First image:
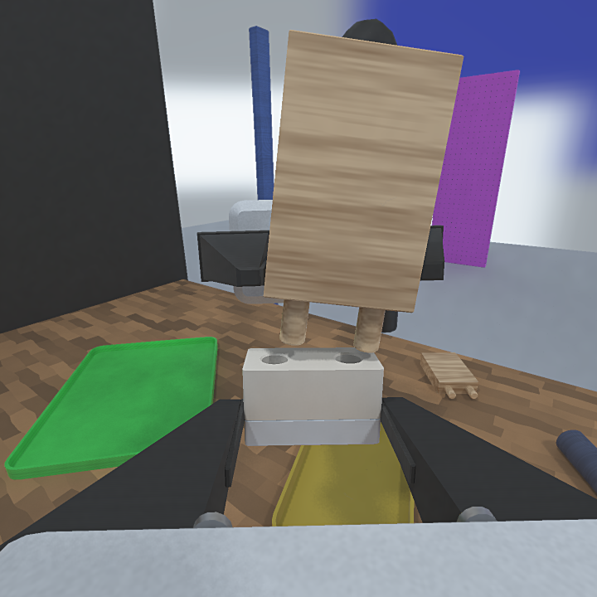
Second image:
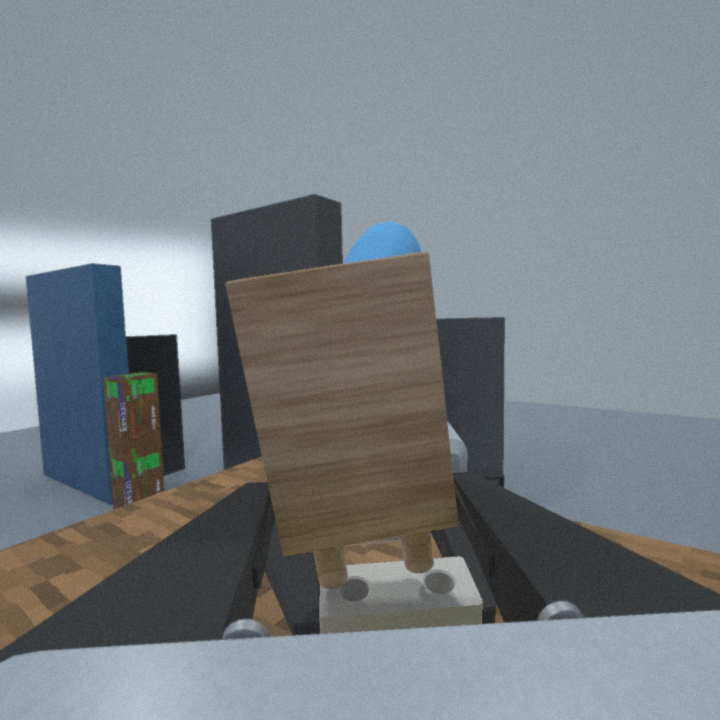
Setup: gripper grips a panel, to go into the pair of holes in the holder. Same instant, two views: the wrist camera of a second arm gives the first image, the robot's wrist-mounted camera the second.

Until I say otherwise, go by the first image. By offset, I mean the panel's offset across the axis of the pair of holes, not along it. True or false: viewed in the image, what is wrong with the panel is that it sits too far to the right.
True
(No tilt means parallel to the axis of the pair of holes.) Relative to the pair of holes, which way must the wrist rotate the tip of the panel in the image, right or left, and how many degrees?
Right, 6 degrees
